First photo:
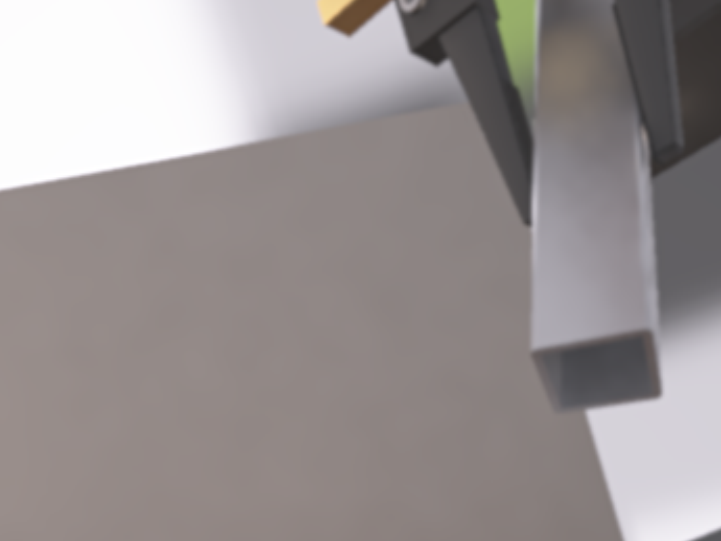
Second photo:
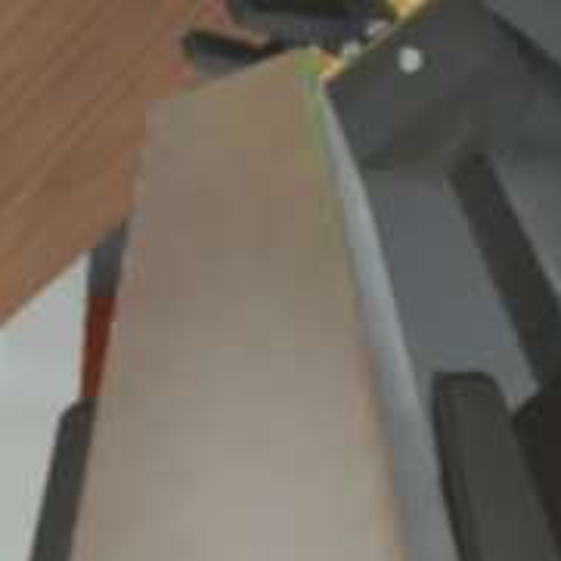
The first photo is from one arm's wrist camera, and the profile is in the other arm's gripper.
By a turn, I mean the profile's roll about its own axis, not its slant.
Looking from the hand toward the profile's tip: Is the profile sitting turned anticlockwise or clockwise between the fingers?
Anticlockwise
